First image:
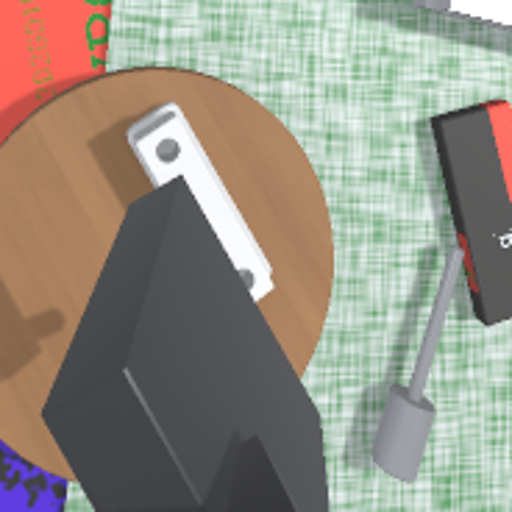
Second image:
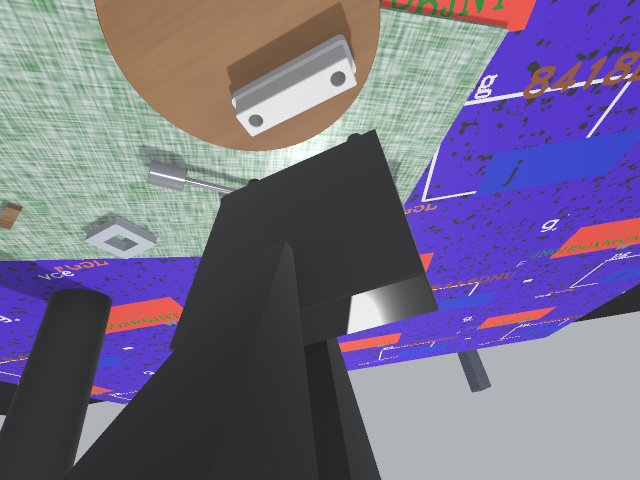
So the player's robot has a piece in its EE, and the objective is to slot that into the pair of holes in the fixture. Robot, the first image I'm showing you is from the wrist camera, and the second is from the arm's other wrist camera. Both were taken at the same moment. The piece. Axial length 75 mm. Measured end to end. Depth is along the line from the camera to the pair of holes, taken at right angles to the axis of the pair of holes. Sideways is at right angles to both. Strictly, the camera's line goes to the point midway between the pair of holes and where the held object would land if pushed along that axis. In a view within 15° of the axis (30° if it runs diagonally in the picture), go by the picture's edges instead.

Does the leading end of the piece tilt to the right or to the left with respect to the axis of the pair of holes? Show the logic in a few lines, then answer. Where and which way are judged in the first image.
Leading end at [227, 280]
50 mm back along its center line: [210, 445]
If it were straight, that would be at [277, 396]
The difference has a component of 82.8 px to the left
At about 6.24 px/mm, that's 82.8 / 6.24 = 13.3 mm
Its rear end leans asin(13.3 / 50) = 15° that way, so its leading end points to the right
Answer: Right
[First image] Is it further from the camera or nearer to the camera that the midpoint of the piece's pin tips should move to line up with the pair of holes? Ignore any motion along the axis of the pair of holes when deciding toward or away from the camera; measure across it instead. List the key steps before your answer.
The first image: leading end at [227, 280], pair of holes at [205, 216]
The second image: leading end at [303, 163], pair of holes at [295, 100]
Let g be the gap along the axis, d the offset away from the first image's camera, and s the offset to the right in the first image
s ≈ -1.4 mm
In the first image it looks 14.8 mm out along the axis: 0.32 g + 0.95 d + 0.01 s = 14.8
In the second image it looks 23.0 mm out along the axis: 0.54 g + 0.19 d + 0.82 s = 23.0
Solving: g = 44.5 mm, d = 0.6 mm
Answer: Nearer
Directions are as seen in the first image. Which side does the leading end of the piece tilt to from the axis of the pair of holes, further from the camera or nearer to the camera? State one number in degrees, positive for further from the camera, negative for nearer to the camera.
-2
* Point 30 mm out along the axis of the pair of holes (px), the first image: [221, 252]
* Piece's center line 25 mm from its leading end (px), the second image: [301, 200]
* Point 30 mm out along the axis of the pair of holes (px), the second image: [302, 142]
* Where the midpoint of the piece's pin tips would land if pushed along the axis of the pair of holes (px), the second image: [292, 99]
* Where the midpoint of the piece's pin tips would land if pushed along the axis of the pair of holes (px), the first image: [202, 220]
